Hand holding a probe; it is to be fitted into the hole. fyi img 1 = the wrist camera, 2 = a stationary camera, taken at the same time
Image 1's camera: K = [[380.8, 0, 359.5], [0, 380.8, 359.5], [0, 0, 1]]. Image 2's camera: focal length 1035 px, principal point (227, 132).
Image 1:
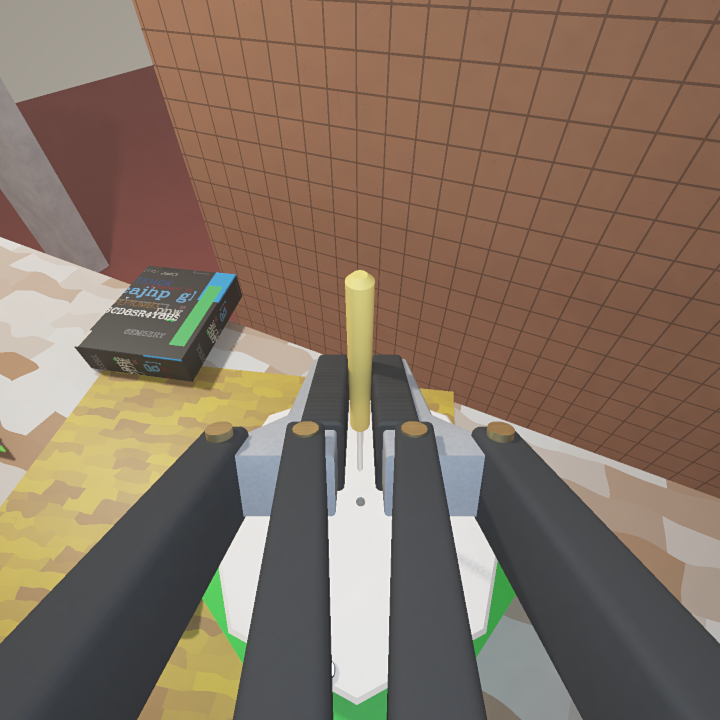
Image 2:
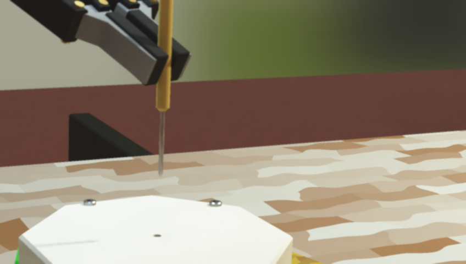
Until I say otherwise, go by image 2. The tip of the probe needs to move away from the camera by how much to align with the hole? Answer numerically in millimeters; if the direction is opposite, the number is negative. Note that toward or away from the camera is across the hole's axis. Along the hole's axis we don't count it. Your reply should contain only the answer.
0.2

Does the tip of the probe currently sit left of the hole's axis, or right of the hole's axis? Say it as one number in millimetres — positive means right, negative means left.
0.7

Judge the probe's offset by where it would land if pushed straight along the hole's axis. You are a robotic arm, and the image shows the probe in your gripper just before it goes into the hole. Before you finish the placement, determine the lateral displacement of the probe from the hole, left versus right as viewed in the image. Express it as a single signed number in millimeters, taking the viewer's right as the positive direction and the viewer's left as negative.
+0.7 mm
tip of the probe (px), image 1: (360, 471)
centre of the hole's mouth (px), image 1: (360, 501)
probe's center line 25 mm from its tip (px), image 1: (360, 438)
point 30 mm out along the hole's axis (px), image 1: (360, 470)
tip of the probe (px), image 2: (160, 179)
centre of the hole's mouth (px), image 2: (157, 235)
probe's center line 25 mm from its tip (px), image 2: (162, 127)
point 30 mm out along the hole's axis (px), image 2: (159, 174)
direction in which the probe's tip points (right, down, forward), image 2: [-0.05, 0.97, 0.23]
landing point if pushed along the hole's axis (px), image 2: (158, 235)
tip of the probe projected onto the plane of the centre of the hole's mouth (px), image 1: (360, 500)
